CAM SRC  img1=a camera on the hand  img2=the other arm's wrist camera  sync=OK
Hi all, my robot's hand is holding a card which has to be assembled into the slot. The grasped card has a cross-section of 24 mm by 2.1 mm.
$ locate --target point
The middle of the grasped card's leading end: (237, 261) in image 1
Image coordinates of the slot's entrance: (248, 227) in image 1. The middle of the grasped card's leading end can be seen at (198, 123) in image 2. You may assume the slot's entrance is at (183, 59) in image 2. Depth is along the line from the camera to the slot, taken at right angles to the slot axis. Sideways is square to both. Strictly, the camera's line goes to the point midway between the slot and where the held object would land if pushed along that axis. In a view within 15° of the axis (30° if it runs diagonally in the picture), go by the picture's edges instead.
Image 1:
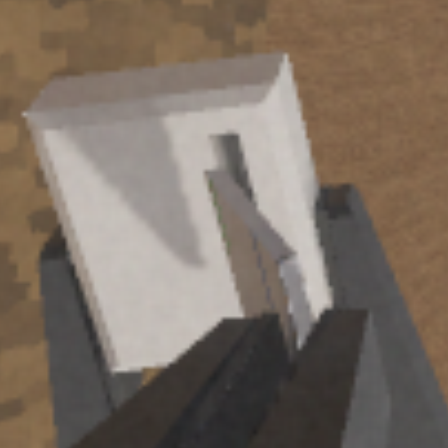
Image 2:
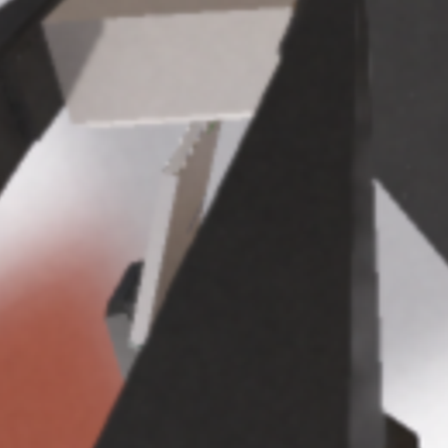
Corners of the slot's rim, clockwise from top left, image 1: (208, 135), (237, 131), (284, 312), (257, 316)
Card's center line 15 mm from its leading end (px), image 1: (270, 305)
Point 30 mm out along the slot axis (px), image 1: (215, 335)
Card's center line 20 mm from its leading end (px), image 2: (177, 231)
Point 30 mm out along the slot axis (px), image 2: (223, 230)
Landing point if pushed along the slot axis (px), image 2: (183, 59)
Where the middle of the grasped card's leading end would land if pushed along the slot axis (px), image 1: (248, 226)

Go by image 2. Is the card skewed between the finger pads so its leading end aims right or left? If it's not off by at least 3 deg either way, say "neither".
Right

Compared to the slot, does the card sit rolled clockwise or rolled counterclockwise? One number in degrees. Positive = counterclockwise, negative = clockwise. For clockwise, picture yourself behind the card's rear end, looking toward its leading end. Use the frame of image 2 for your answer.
0

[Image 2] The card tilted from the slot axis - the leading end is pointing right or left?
Right

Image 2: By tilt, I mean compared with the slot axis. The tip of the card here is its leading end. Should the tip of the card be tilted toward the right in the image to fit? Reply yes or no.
no
